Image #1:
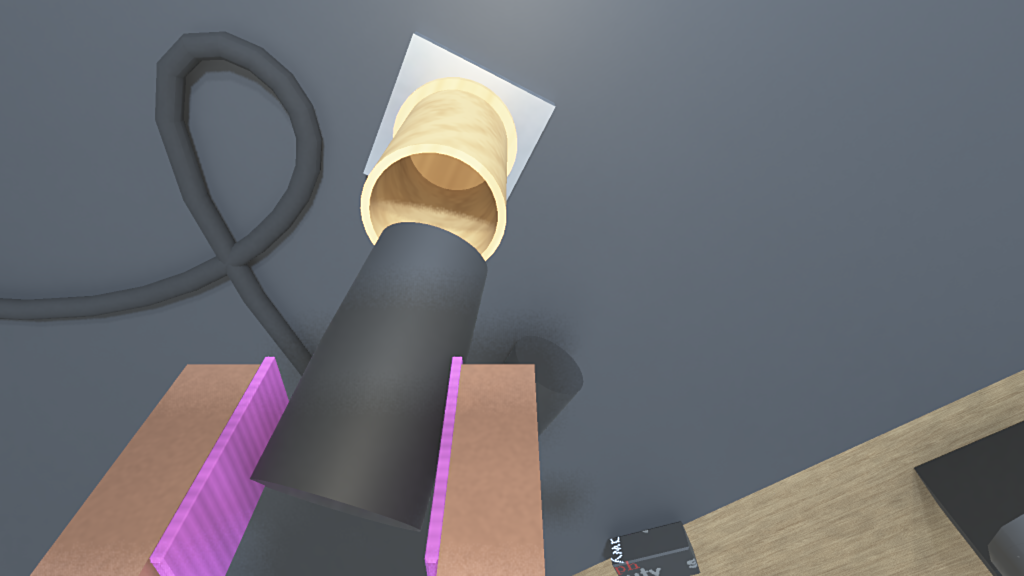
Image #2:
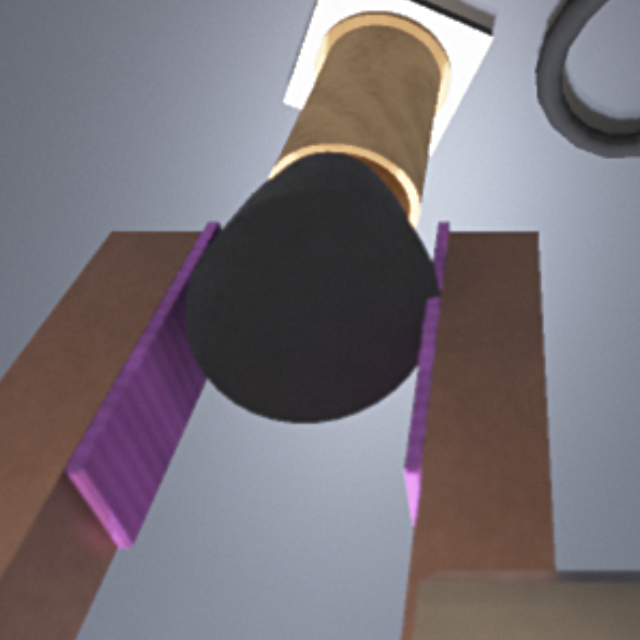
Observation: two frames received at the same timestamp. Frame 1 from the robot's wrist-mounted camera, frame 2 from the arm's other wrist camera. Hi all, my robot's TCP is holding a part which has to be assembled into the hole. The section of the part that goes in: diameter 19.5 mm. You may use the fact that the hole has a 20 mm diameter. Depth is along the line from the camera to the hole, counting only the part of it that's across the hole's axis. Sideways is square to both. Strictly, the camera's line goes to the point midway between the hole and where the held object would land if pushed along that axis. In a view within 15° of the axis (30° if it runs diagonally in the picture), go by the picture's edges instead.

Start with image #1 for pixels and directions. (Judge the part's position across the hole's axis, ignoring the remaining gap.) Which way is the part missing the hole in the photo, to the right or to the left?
It's missing it to the right.

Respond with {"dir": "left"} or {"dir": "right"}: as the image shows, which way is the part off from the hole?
{"dir": "right"}

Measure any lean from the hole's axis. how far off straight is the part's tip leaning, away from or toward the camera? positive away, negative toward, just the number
-31°

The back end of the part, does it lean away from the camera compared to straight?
Yes

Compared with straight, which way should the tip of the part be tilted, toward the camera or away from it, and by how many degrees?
Away from the camera, 31°

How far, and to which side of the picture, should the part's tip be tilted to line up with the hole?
5° to the left

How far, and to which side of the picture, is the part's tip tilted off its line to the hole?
5° to the right

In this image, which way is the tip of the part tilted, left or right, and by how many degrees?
Right, 5 degrees

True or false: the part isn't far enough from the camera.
False

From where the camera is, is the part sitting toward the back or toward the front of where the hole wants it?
back
